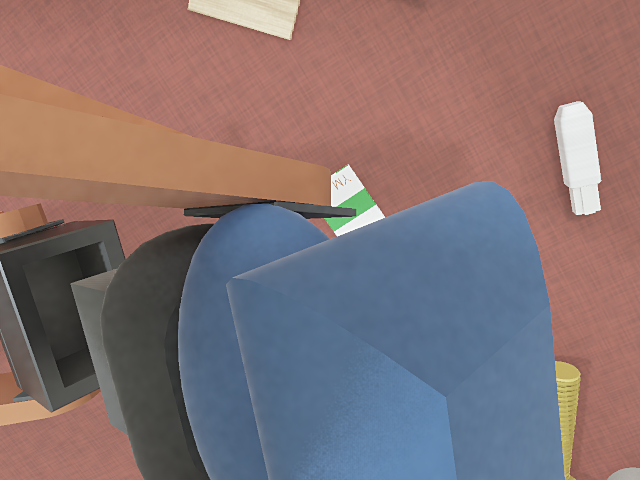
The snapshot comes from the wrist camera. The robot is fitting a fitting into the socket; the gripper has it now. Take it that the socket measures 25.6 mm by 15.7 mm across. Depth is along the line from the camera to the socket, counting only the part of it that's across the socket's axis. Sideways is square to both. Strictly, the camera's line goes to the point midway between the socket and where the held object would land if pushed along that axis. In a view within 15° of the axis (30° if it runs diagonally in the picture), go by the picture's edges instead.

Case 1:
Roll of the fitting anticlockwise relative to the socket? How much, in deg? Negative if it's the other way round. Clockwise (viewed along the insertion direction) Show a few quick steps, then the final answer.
Across its tip, its midline runs from (113, 271) to (146, 397)
Matched to the socket, that would run from (111, 272) to (148, 396)
So it's rolled about 2° clockwise
So: -2
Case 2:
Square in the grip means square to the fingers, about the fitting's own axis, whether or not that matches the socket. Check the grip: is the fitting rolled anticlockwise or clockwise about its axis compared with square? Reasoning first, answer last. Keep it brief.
Across its tip, its midline runs from (113, 271) to (146, 397)
Square in the fingers, that would run from (132, 268) to (128, 404)
So it's rolled about 16° anticlockwise
So: Anticlockwise
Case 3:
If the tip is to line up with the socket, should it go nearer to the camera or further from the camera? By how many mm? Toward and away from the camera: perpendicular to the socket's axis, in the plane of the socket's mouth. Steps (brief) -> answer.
Tip at (130, 336), socket at (84, 312)
Gap along the axis ≈ 20.6 mm
Pushed straight in, it lands at (86, 321)
Its miss has a component of 6.0 px further from the camera
Scale that way ≈ 4.91 px/mm
Offset = 6.0 / 4.91 = 1.2 mm
So: 1.2 mm nearer
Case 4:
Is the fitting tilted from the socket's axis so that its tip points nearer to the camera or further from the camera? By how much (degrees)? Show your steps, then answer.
If it were straight, the fitting would be seen about 26° from end-on
It's seen about 27° from end-on
Its rear end leans 27 - 26 = 1° further from the camera, so its tip points nearer to the camera
So: 1° nearer
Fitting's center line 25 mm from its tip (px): (210, 364)
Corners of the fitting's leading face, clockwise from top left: (70, 285), (151, 259), (181, 379), (108, 417)
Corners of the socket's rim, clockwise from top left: (22, 265), (103, 240), (137, 353), (64, 388)
